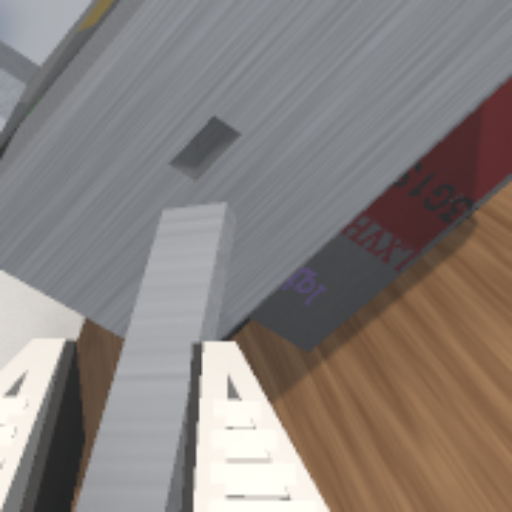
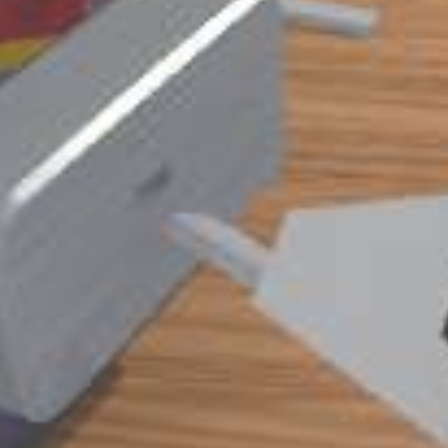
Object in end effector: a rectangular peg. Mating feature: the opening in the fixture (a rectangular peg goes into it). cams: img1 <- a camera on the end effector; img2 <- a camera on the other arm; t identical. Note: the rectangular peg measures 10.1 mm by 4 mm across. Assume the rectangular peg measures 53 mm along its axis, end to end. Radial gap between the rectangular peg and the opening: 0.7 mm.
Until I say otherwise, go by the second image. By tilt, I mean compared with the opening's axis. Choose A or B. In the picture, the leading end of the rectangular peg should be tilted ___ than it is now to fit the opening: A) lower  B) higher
A
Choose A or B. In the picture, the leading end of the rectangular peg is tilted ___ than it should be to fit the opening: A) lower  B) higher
B
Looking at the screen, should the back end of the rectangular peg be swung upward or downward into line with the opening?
upward
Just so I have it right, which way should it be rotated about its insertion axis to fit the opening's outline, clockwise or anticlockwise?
Anticlockwise
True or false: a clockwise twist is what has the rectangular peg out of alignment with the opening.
True
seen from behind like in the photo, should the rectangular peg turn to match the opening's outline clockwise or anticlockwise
anticlockwise
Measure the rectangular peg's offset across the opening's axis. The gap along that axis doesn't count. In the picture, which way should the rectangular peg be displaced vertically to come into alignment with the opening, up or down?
Up
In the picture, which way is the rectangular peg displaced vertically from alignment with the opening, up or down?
Down
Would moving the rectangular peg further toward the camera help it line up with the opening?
No
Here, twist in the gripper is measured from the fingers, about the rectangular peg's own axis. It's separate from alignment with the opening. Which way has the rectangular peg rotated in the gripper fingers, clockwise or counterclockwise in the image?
Counterclockwise
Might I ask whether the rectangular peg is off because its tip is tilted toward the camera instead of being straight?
No
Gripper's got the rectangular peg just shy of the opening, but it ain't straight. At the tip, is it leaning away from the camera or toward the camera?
Away
